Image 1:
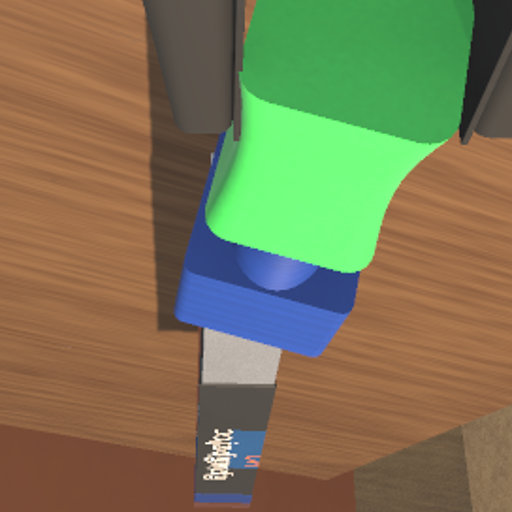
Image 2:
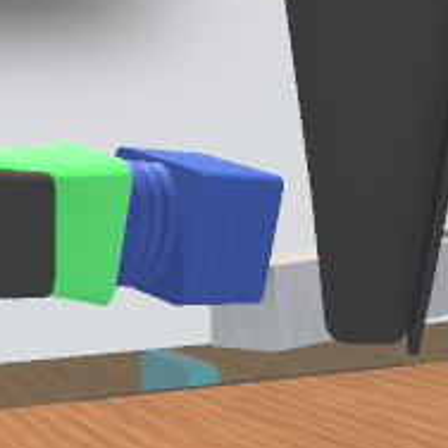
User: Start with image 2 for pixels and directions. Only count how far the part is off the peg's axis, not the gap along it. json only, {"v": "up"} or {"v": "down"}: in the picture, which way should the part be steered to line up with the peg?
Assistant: {"v": "down"}
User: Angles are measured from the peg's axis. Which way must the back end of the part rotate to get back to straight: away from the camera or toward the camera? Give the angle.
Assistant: Toward the camera, 4°
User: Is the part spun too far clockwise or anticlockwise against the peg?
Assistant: clockwise
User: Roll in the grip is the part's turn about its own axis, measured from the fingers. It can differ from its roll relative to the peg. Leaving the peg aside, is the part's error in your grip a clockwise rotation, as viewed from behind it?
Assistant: Yes
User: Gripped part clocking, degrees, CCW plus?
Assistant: -13°
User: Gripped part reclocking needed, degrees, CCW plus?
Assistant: +13°
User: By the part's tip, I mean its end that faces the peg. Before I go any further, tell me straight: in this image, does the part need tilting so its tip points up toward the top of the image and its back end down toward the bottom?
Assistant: Yes
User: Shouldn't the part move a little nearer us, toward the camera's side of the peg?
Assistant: No
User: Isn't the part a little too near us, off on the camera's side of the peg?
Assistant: Yes
